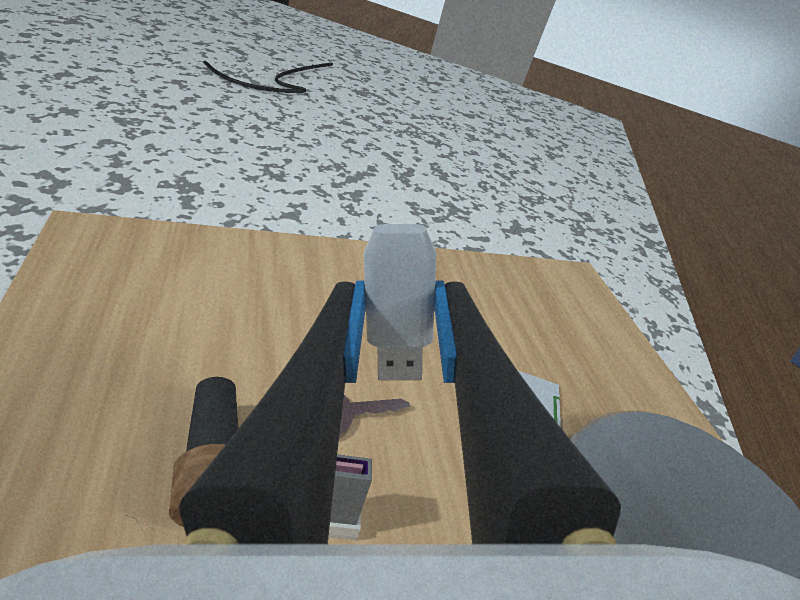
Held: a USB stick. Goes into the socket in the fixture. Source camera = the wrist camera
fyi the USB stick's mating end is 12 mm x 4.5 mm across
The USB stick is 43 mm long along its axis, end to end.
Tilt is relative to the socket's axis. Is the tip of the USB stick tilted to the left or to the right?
The tip is tilted to the right.
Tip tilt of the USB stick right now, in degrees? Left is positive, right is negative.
-14.9°
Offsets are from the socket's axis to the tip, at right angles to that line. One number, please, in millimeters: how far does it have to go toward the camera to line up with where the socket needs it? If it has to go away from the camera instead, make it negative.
+7.7 mm
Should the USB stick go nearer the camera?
Yes
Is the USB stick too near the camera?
No
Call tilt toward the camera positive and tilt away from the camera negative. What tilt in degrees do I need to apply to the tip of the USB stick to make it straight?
-3.2°
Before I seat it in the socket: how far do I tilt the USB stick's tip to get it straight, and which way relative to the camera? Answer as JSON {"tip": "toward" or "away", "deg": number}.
{"tip": "away", "deg": 3.2}
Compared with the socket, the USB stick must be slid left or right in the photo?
Left
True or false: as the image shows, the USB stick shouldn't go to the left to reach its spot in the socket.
False
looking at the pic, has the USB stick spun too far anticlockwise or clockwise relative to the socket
clockwise
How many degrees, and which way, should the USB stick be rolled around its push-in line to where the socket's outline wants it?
2.9° counterclockwise.
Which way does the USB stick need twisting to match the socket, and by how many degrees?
Counterclockwise, 2.9°
